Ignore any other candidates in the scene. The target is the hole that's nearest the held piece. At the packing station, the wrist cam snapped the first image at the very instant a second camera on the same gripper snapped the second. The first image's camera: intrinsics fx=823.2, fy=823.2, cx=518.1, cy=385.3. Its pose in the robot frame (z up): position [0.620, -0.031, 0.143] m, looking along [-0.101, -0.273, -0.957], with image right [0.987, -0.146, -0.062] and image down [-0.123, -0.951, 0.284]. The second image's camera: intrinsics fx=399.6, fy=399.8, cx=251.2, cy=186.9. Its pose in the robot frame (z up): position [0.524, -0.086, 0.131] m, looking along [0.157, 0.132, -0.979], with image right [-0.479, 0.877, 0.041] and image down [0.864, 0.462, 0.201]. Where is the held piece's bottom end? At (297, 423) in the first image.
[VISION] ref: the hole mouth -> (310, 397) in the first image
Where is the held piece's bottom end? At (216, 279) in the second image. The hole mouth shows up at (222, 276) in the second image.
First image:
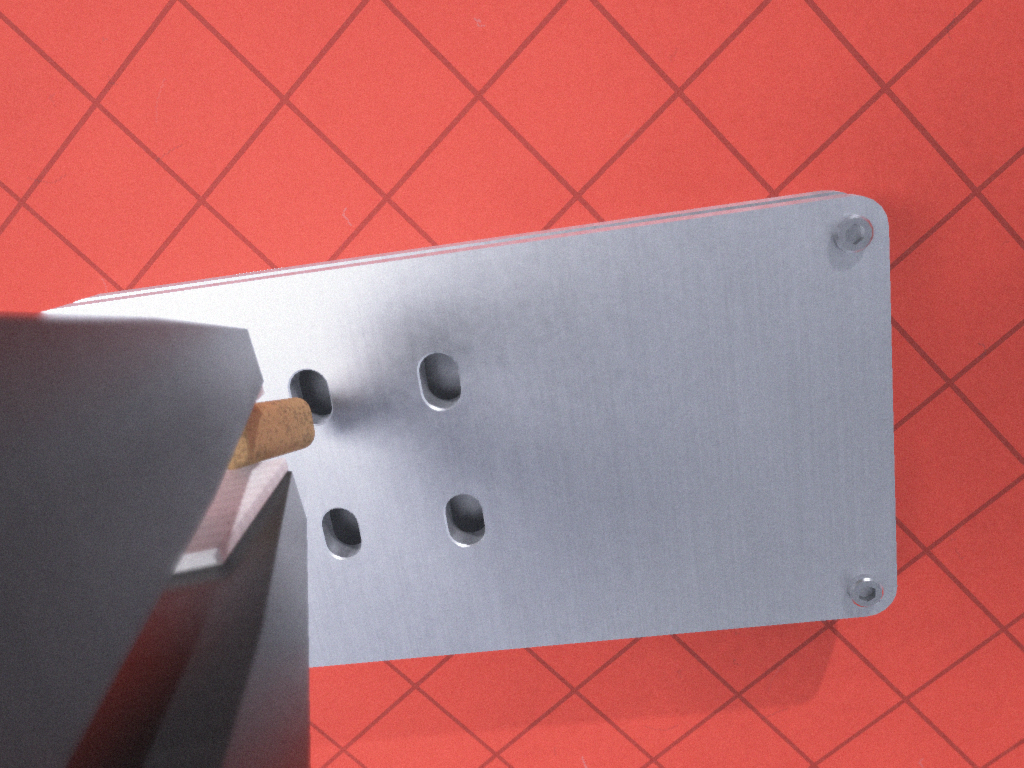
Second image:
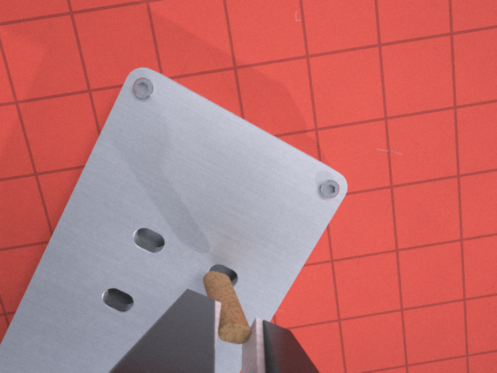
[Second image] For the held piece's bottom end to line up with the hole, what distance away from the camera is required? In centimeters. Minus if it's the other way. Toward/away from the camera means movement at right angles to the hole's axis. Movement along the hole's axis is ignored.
+0.16

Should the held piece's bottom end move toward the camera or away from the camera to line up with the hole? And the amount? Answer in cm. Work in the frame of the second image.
Away, 0.16 cm

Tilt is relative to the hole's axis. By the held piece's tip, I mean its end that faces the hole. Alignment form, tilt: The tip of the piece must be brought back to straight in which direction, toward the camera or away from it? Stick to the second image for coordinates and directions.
The tip must be brought back 6° away from the camera.

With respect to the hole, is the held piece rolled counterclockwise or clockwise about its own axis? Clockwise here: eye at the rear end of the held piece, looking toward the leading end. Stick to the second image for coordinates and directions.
Counterclockwise

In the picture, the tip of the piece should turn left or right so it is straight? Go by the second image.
right

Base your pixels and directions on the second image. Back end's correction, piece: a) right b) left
b

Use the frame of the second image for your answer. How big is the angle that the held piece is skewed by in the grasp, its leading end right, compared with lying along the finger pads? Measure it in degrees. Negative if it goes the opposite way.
-15
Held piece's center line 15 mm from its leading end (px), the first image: (259, 431)
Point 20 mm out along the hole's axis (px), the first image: (267, 439)
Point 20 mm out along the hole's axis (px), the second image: (220, 308)
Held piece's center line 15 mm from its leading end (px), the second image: (226, 309)
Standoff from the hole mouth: 0.60 cm
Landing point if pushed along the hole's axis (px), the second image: (217, 271)
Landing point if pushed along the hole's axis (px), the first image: (309, 411)

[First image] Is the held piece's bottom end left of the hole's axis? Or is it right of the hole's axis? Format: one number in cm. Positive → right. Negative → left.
-0.04
